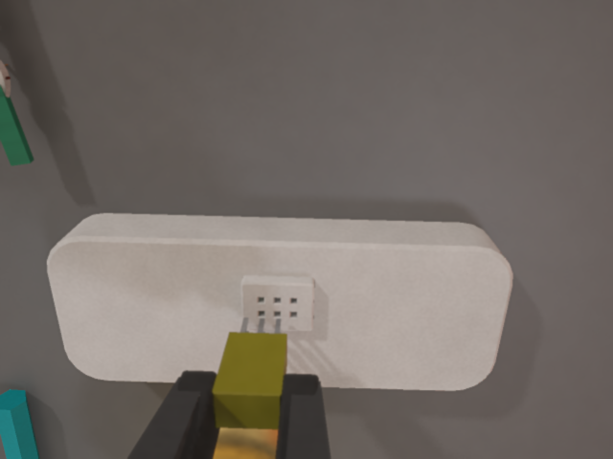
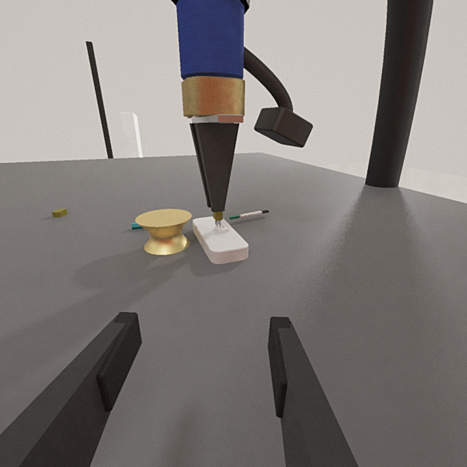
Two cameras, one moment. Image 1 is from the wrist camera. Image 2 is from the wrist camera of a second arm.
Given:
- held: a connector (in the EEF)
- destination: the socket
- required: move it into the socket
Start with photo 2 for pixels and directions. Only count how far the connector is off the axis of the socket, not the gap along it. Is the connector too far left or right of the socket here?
left
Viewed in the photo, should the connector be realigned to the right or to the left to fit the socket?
Right
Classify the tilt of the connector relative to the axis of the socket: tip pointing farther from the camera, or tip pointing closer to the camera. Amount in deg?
0°
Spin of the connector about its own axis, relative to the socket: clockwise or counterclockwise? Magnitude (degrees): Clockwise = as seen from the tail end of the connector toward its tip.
0°
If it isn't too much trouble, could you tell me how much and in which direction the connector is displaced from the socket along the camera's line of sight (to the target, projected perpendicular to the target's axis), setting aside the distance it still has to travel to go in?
1.9 mm away from the camera
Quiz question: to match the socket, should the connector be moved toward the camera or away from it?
Toward it
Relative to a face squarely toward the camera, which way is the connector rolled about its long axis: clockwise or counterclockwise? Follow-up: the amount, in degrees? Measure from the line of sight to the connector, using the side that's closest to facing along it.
Unclear from this view: somewhere between 12° clockwise and 53° counterclockwise. I'd look again from closer, or from another side.
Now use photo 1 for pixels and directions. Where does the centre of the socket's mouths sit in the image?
(277, 307)
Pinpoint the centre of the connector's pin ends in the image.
(262, 326)
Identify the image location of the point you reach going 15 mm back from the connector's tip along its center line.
(254, 373)
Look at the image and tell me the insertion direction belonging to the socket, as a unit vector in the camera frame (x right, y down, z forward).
[0.02, -0.41, 0.91]
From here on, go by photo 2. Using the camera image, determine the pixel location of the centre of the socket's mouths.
(221, 227)
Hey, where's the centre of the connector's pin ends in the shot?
(218, 225)
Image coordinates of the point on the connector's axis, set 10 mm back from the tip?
(217, 216)
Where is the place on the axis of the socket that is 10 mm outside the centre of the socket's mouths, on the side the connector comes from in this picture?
(221, 219)
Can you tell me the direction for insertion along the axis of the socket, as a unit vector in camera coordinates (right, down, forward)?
[0.01, 0.92, 0.40]
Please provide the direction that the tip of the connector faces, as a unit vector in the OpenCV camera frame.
[0.00, 0.92, 0.39]
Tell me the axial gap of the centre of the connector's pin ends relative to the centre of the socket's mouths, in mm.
2.1
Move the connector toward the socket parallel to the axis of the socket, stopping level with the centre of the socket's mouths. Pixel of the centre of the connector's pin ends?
(218, 227)
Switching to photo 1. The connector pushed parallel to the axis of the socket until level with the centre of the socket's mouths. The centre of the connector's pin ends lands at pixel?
(263, 321)
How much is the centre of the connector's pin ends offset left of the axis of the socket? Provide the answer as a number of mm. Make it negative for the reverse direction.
2.5
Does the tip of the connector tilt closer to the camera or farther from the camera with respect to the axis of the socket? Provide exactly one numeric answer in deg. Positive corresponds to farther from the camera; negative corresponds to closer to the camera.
1
